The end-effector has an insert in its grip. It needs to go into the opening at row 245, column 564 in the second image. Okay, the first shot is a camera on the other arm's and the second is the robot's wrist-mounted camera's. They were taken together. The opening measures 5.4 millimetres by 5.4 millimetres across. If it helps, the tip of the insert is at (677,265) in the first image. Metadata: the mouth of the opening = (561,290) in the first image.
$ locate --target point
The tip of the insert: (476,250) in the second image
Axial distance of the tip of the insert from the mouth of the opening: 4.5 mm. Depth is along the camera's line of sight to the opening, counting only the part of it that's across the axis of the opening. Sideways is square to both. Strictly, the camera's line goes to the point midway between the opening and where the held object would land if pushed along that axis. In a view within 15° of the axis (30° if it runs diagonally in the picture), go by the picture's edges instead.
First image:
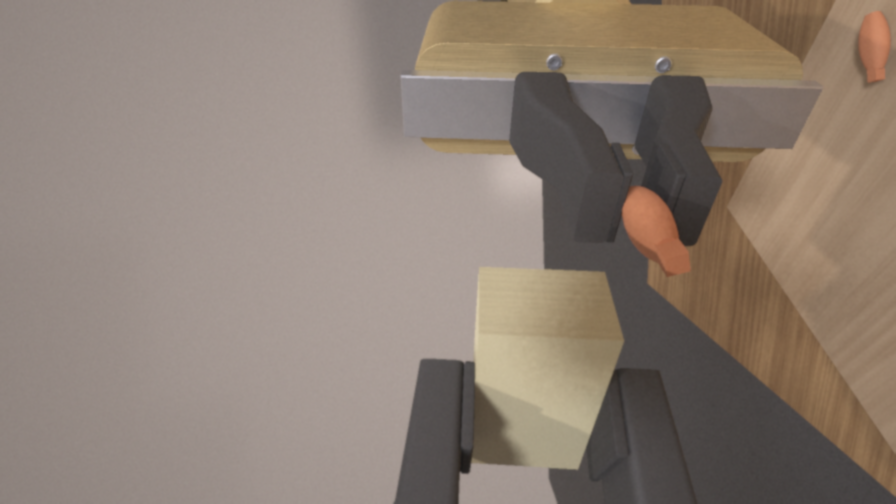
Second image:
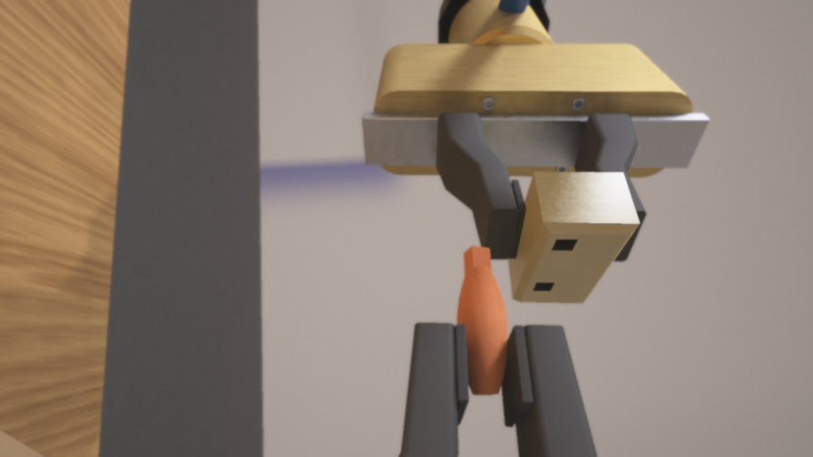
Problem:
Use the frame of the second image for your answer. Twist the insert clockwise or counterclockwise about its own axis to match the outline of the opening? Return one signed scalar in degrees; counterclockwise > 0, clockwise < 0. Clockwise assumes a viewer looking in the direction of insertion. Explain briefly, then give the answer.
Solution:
Across its tip, its midline runs from (467,248) to (485,251)
Matched to the opening, that would run from (466,250) to (486,250)
So it's rolled about 20° clockwise
So: +20
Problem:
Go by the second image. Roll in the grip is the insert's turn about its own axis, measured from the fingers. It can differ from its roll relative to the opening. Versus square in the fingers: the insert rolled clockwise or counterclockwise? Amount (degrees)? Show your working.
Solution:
Across its tip, its midline runs from (467,248) to (485,251)
Square in the fingers, that would run from (466,250) to (486,250)
So it's rolled about 20° clockwise
So: 20 degrees clockwise
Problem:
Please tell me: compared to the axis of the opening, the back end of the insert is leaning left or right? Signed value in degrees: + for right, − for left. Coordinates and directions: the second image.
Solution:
-1
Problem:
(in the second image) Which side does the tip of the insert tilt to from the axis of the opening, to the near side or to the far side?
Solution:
near side
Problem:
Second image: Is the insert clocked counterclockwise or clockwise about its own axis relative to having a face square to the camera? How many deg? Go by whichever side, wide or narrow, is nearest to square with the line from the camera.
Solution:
28 degrees clockwise
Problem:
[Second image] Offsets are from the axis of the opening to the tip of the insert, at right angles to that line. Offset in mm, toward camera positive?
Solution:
9.9 mm
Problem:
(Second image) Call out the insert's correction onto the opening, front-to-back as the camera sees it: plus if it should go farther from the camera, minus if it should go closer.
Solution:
+9.9 mm
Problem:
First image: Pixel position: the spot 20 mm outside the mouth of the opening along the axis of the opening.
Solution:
(550,230)
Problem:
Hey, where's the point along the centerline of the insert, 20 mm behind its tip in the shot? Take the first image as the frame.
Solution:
(646,221)
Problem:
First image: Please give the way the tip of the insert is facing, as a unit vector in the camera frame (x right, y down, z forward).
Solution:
[-0.03, 0.50, -0.87]
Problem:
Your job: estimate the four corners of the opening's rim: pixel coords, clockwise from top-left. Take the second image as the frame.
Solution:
(556,239), (578,239), (572,250), (551,250)
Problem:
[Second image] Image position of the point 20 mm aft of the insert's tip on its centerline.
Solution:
(481,331)
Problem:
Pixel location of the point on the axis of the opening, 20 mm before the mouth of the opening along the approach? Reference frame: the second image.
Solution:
(579,317)
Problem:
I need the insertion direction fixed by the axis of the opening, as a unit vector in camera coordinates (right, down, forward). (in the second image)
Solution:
[0.03, -0.82, 0.57]
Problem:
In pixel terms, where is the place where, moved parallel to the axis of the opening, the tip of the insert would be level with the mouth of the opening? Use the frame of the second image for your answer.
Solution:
(475,235)
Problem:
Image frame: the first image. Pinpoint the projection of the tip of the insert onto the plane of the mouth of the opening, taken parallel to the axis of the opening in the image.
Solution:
(684,280)
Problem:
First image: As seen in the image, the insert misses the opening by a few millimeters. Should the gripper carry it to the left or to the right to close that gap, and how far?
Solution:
To the left, 22.9 mm
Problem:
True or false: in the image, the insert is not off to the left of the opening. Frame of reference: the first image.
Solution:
True
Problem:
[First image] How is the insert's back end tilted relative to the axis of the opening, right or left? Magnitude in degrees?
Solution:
5 degrees left
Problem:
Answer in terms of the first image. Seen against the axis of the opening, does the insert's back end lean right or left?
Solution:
left
